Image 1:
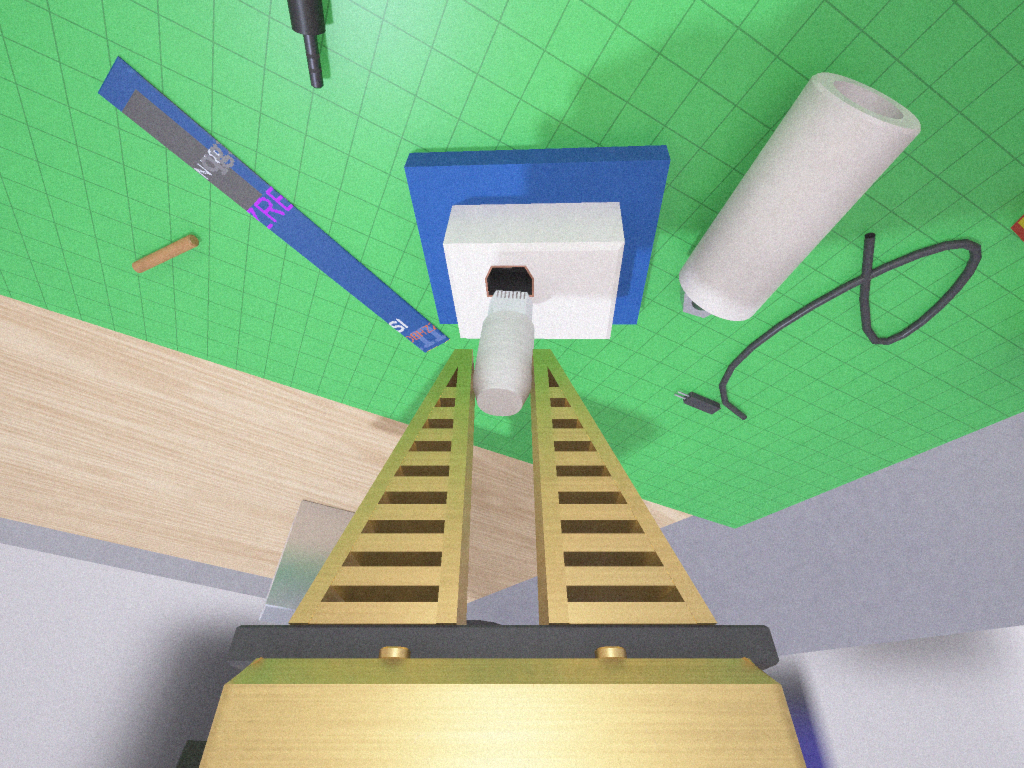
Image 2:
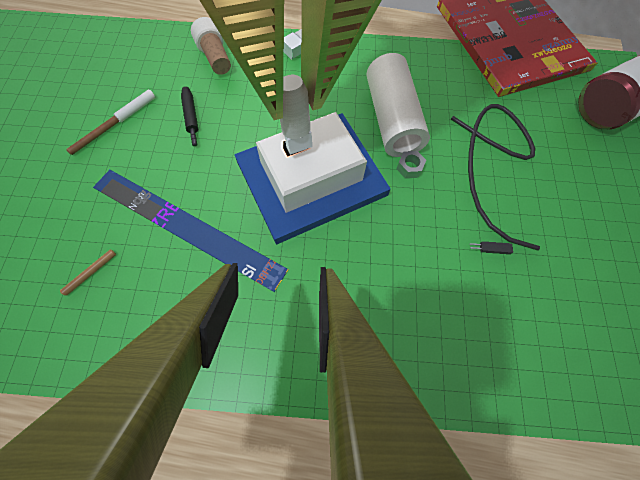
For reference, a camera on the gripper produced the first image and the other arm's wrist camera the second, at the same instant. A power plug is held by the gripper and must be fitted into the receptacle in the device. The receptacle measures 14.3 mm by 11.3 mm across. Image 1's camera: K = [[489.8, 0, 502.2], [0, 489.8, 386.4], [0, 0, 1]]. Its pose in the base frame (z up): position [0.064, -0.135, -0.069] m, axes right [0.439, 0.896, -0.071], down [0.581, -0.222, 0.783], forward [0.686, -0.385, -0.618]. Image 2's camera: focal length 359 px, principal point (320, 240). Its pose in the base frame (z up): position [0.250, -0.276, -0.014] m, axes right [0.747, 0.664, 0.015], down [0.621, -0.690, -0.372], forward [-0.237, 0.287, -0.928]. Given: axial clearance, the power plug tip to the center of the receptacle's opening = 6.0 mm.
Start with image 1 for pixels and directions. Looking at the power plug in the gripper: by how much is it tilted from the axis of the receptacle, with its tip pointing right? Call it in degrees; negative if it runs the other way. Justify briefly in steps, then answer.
Tip at (511, 304)
30 mm back along its center line: (503, 370)
If it were straight, that would be at (504, 377)
The difference has a component of 2.0 px left
At about 3.6 px/mm, that's 2.0 / 3.6 = 0.6 mm
Its rear end leans asin(0.6 / 30) = 1° that way, so its tip points right
Answer: 1
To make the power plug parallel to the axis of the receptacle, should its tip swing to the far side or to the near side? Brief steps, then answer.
Tip at (511, 304)
30 mm back along its center line: (503, 370)
If it were straight, that would be at (504, 377)
The difference has a component of 6.9 px to the near side
At about 2.3 px/mm, that's 6.9 / 2.3 = 3.0 mm
Its rear end leans asin(3.0 / 30) = 6° that way, so its tip points to the far side
Answer: Near side
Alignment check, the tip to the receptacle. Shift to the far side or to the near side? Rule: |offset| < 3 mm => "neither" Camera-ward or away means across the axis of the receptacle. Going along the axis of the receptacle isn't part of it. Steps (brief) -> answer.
Image 1: tip at (511, 304), receptacle at (509, 281)
Image 2: tip at (298, 144), receptacle at (294, 145)
Let g be the gap along the axis, d the offset away from image 1's camera, and s the offset to the right in image 1
s ≈ 1.3 mm
In image 1 it looks 7.2 mm out along the axis: 0.64 g + 0.77 d = 7.2
In image 2 it looks 0.4 mm out along the axis: 0.6 g - 0.78 d + 0.19 s = 0.4
Solving: g = 6.0 mm, d = 4.4 mm
Answer: Near side
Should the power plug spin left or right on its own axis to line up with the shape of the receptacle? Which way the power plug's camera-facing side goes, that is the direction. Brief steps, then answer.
Across its tip, its midline runs from (489, 303) to (532, 306)
Matched to the receptacle, that would run from (489, 304) to (532, 304)
So it's rolled about 4° right
Answer: Left
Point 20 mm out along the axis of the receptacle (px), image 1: (505, 325)
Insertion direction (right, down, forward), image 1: [0.07, -0.78, 0.62]
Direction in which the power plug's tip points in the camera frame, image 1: [0.08, -0.72, 0.69]
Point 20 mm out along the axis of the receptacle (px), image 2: (292, 122)
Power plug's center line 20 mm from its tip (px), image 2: (294, 118)
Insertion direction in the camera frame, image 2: [-0.02, 0.37, 0.93]
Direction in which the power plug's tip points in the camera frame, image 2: [0.03, 0.45, 0.89]
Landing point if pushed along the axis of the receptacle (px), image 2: (298, 150)
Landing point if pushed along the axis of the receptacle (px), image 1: (512, 292)
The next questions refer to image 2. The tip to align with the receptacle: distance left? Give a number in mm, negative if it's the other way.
2.3
